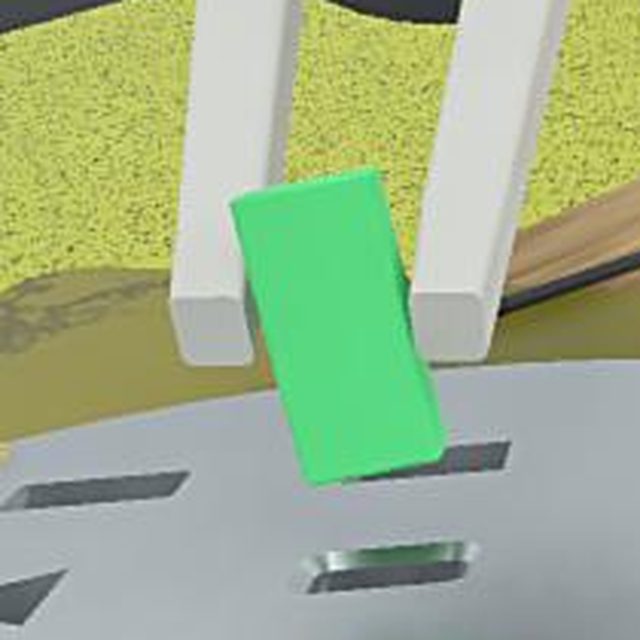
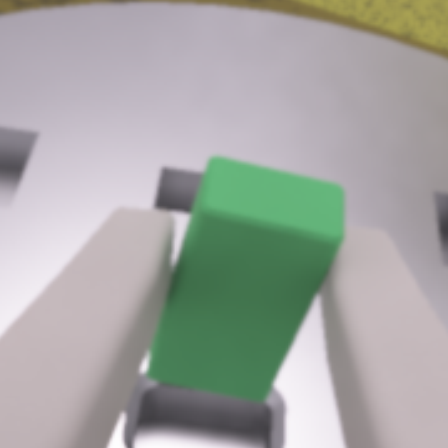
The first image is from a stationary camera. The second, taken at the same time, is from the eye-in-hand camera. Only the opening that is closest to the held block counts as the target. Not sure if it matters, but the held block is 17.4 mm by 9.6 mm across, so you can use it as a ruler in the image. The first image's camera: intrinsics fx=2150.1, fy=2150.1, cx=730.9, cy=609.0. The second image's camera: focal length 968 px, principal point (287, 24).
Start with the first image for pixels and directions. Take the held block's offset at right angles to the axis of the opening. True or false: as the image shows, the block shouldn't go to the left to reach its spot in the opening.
False

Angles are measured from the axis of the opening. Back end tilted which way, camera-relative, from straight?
Away from the camera.

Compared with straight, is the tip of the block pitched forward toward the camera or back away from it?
The tip is pitched forward toward the camera.

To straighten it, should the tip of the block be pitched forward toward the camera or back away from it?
The tip should be pitched back away from the camera.

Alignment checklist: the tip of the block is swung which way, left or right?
right

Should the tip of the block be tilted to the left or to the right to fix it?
The tip should be tilted to the left.
